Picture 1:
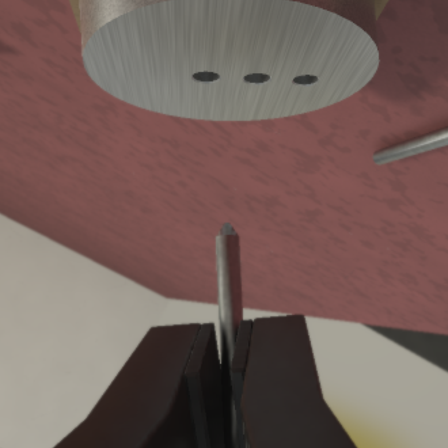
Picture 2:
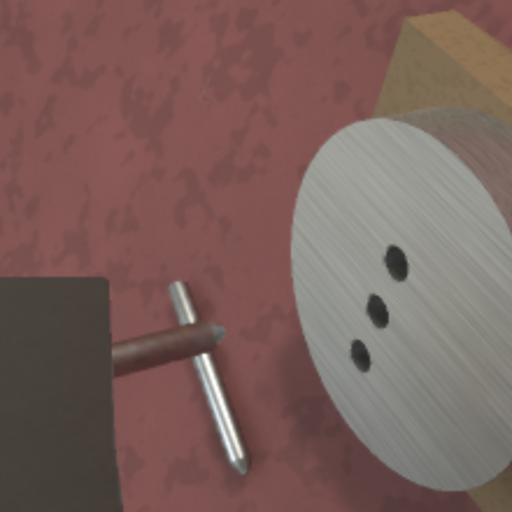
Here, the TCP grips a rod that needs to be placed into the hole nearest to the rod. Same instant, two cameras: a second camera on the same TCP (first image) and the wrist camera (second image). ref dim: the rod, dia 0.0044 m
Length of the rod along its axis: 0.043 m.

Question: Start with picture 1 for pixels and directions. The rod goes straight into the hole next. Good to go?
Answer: No. Shift the rod 2.0 mm left and 2.5 mm away from the camera. Then push it straight in.
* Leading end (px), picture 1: (226, 223)
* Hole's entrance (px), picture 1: (206, 77)
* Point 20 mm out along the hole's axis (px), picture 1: (213, 180)
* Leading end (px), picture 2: (224, 331)
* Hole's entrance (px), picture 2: (395, 264)
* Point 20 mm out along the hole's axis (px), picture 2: (273, 294)
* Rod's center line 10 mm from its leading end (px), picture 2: (157, 349)
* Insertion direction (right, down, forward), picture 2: [0.92, -0.20, 0.34]
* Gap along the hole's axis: 28.7 mm
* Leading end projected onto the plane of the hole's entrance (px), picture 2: (402, 285)
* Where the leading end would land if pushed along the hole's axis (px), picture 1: (216, 72)
